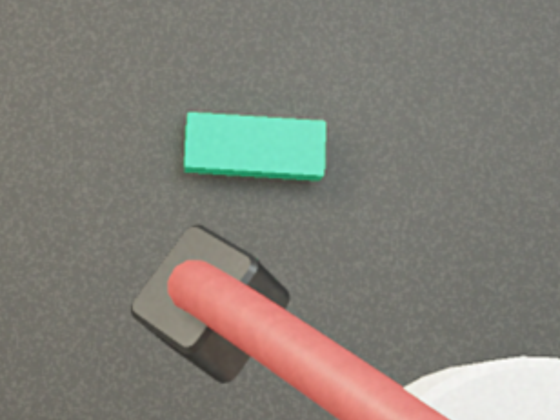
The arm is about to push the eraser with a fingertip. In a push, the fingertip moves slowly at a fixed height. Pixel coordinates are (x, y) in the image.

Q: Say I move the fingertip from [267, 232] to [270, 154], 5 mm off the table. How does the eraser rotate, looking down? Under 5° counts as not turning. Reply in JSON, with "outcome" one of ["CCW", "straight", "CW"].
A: {"outcome": "CCW"}
